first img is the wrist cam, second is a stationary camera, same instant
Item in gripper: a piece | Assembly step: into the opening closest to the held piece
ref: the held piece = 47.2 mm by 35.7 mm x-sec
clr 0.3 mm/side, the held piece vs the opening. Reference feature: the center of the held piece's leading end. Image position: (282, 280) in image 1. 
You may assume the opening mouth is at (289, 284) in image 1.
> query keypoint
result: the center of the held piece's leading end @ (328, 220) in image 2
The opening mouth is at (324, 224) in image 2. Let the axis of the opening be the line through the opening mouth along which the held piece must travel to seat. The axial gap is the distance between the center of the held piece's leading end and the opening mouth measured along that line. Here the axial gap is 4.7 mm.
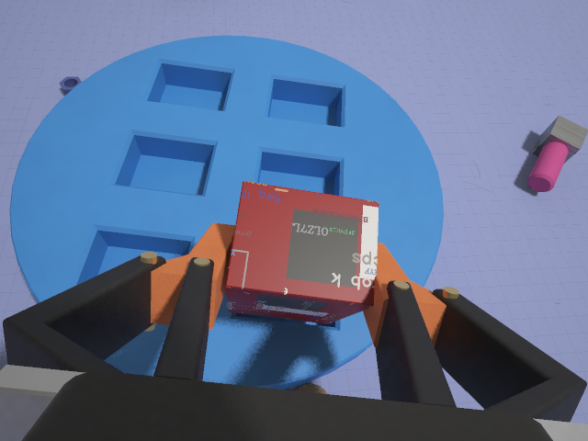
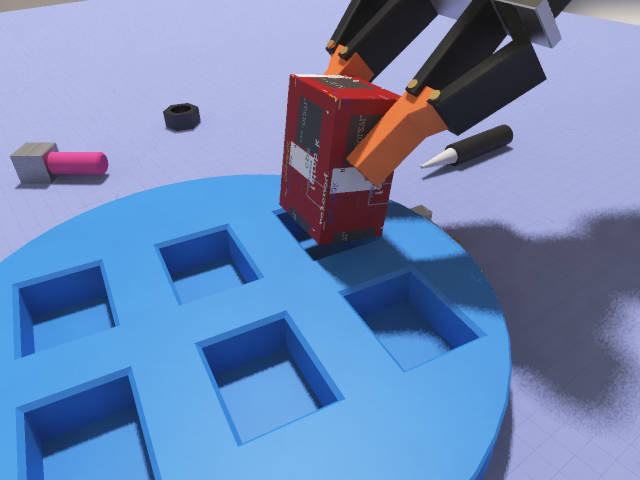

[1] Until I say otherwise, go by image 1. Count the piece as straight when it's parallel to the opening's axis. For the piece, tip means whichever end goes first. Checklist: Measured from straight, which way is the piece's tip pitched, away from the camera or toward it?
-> The tip is pitched 10° away from the camera.

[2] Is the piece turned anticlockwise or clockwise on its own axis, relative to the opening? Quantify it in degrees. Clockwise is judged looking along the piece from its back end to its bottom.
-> 0°

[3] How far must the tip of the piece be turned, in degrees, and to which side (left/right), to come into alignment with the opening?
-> 5 degrees, right

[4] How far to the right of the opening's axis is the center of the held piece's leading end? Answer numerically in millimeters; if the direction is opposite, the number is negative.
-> -3.6
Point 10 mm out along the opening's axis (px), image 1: (291, 276)
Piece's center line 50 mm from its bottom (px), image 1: (298, 255)
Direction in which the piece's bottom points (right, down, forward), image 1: [-0.14, 0.33, 0.93]
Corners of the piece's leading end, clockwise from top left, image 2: (279, 204), (336, 198), (381, 236), (318, 245)
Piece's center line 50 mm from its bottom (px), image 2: (341, 125)
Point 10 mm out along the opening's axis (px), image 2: (324, 208)
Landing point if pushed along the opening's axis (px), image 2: (328, 227)
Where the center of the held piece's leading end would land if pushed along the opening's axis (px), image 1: (282, 284)
